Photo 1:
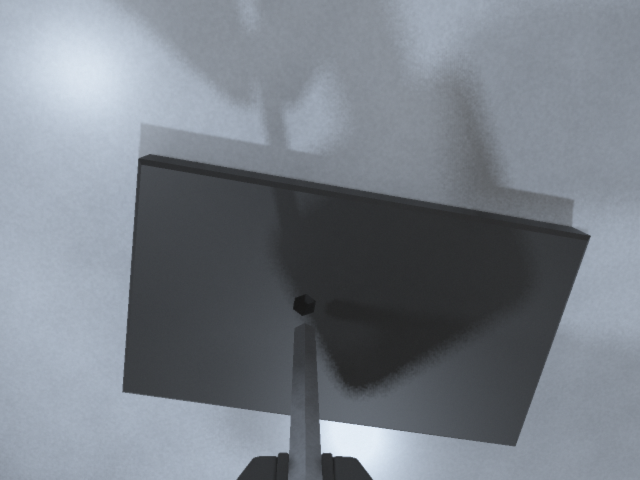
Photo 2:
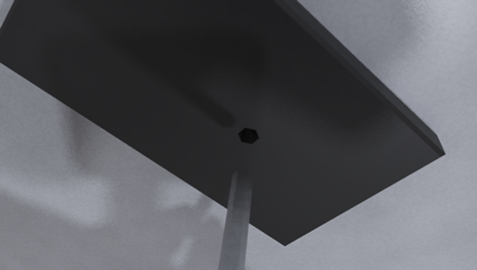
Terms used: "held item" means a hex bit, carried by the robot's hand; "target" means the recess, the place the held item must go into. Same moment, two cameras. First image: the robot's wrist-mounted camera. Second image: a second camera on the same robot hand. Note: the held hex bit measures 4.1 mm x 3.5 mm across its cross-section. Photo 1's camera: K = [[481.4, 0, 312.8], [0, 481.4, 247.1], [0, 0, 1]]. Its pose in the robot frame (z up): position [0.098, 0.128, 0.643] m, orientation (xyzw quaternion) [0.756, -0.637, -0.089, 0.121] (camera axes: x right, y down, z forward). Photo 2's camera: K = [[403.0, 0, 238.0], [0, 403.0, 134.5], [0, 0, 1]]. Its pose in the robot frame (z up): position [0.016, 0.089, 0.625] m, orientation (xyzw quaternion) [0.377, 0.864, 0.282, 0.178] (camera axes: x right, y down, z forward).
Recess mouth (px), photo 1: (304, 305)
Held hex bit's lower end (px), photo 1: (304, 332)
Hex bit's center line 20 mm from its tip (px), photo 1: (304, 404)
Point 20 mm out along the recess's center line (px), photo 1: (304, 358)
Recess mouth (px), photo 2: (248, 136)
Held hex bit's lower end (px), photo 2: (243, 175)
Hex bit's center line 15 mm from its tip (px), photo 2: (235, 238)
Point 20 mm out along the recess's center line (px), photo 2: (240, 205)
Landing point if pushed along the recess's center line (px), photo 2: (247, 136)
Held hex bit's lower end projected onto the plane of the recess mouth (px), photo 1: (304, 304)
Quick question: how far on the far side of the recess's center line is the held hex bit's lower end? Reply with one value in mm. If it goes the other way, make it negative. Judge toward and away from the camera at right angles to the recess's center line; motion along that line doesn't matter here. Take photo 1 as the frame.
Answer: -0.2
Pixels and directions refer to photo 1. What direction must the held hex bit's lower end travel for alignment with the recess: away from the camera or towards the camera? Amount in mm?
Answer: 0.2 mm away
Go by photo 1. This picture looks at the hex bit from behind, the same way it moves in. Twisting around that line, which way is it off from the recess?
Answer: Counterclockwise.
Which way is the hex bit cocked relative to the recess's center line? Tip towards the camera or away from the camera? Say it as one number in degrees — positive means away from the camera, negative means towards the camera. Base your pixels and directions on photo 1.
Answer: 0
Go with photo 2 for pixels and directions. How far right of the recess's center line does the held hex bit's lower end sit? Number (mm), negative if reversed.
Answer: -0.1
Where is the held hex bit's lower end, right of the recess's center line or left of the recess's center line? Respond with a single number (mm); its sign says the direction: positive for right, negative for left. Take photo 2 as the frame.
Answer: -0.1
